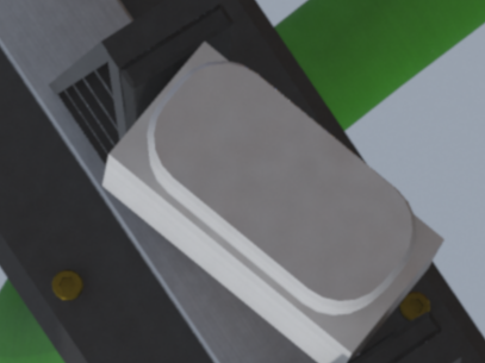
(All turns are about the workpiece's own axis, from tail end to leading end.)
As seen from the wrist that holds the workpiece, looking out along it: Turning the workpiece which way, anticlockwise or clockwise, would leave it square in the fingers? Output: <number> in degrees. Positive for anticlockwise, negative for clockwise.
17
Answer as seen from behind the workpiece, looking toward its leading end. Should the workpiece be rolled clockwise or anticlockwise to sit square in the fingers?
Anticlockwise
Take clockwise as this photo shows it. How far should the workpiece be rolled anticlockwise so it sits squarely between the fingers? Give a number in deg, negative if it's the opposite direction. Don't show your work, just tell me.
-17
